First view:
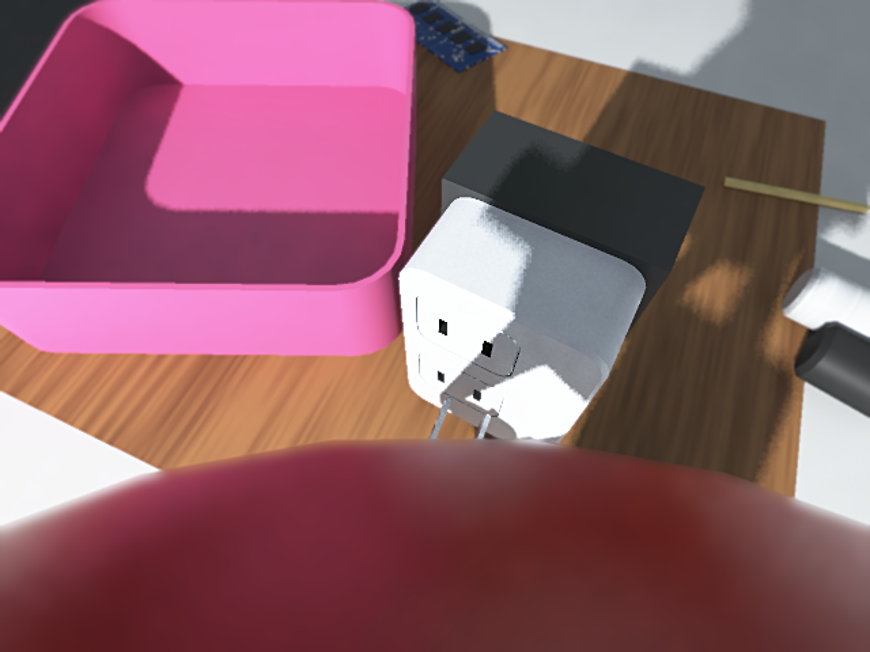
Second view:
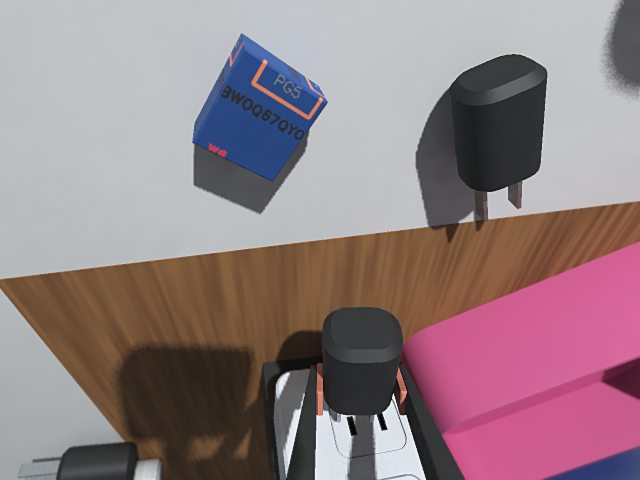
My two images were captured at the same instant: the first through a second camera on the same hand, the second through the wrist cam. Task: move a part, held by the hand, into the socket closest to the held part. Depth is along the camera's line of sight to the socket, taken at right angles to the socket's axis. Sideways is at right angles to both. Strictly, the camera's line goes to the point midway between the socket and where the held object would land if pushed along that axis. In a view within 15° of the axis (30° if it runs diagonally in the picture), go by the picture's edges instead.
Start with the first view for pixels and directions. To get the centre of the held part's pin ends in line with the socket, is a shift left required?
yes

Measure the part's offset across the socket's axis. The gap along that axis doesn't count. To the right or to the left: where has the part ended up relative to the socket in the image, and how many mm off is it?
To the right, 5.6 mm

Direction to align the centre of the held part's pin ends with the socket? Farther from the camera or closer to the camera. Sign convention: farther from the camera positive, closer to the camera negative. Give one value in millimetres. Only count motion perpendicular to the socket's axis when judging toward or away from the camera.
-1.5

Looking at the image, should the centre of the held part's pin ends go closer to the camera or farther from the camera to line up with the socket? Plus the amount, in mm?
1.5 mm closer

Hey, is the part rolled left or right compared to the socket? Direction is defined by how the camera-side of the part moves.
right

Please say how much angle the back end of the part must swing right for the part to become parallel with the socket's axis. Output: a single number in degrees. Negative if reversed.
-7

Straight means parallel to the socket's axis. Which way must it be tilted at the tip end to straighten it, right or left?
right

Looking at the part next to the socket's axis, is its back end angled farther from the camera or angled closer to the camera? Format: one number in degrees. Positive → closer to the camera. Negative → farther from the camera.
-1
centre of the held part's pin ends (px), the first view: (467, 408)
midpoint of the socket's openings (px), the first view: (458, 386)
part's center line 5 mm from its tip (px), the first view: (461, 422)
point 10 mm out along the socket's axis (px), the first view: (443, 413)
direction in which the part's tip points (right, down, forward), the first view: [0.38, -0.82, 0.42]
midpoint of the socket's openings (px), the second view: (366, 423)
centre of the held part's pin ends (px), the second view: (354, 414)
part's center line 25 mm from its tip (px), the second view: (357, 380)
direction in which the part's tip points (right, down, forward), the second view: [0.01, 0.78, 0.63]
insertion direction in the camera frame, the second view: [-0.11, 0.76, 0.64]
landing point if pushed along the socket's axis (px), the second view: (352, 419)
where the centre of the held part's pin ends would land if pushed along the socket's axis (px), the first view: (473, 397)
